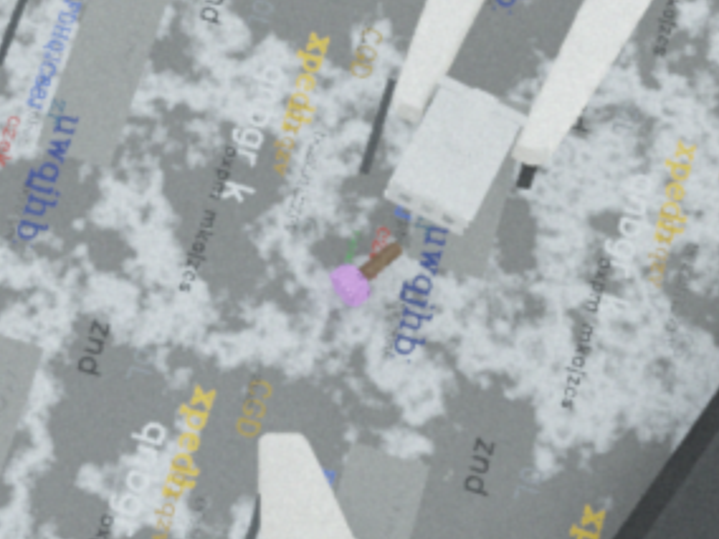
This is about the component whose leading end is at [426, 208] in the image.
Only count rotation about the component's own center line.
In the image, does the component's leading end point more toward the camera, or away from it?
Toward
